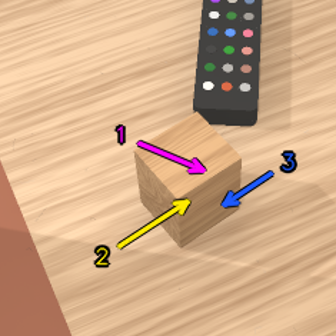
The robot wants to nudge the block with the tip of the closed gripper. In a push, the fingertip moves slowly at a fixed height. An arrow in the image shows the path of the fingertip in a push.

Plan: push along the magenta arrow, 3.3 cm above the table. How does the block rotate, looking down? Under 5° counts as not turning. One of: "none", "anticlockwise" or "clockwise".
clockwise
